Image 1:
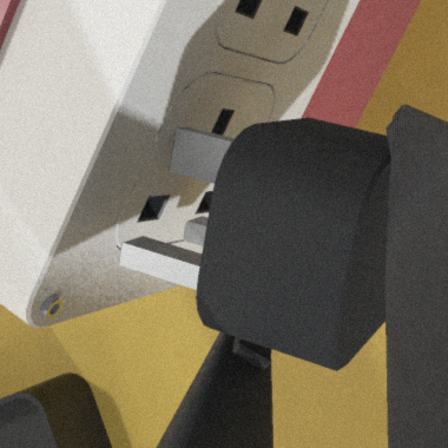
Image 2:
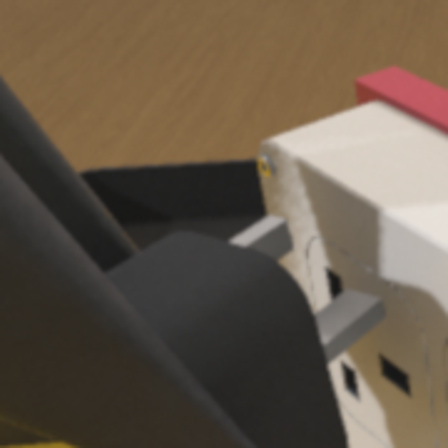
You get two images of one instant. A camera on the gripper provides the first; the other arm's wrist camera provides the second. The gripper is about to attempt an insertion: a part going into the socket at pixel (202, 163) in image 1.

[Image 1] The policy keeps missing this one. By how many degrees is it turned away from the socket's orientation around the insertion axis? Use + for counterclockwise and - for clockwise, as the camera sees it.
4.5°
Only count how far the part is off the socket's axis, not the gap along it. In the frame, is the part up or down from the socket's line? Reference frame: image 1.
It's down from the line in the frame.
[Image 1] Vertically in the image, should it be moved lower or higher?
Higher
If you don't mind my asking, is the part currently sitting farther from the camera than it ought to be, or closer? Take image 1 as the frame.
closer
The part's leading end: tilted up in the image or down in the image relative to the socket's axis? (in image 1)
down
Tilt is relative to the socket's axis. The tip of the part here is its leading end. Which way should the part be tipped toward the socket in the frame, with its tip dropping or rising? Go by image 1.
rising
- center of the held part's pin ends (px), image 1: (169, 188)
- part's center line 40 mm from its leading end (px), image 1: (377, 246)
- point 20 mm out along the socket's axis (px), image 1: (283, 213)
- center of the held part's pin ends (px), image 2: (337, 292)
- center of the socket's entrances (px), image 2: (371, 357)
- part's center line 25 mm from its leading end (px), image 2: (230, 373)
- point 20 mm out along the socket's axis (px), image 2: (274, 409)
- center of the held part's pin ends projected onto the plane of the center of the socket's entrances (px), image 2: (351, 285)
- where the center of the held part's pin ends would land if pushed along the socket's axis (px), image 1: (157, 180)
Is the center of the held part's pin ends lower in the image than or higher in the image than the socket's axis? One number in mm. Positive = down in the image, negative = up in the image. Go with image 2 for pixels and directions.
-13.5
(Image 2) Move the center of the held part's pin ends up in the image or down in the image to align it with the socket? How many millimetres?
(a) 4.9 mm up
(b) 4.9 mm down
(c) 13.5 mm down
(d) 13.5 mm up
c
